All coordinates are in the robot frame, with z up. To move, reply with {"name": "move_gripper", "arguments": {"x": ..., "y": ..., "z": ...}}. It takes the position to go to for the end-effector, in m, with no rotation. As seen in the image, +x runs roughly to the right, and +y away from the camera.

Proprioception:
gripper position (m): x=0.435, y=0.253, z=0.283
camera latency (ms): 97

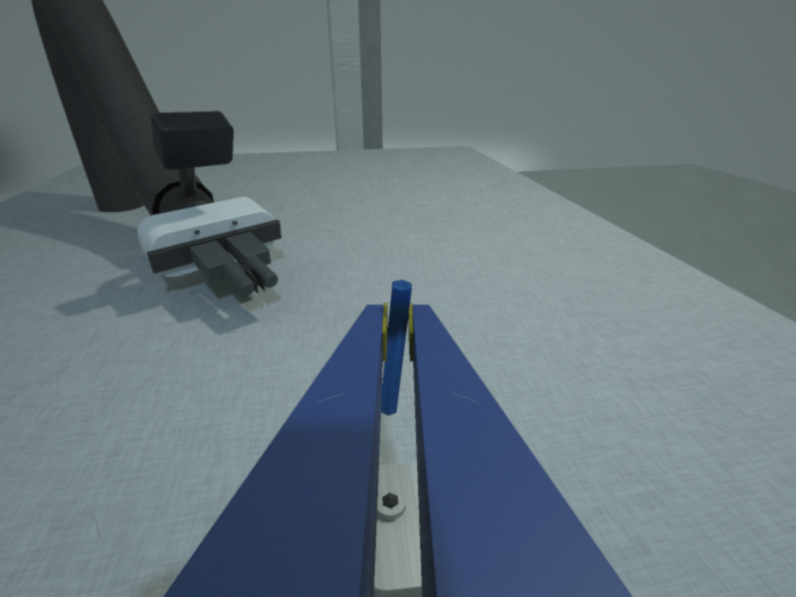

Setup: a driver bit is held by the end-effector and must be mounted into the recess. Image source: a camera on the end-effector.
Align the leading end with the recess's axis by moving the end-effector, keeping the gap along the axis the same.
{"name": "move_gripper", "arguments": {"x": 0.435, "y": 0.248, "z": 0.283}}

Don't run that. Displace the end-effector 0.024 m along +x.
{"name": "move_gripper", "arguments": {"x": 0.459, "y": 0.253, "z": 0.283}}
